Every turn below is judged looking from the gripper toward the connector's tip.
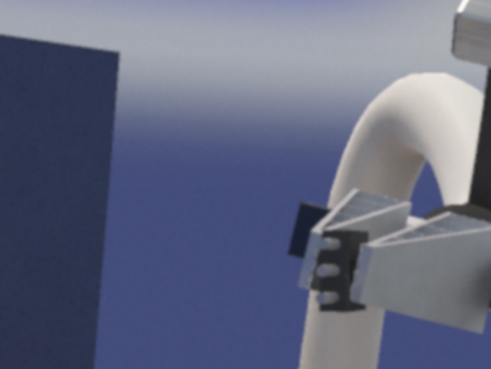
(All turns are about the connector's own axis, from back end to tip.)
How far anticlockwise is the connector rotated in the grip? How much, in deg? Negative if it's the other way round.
-13
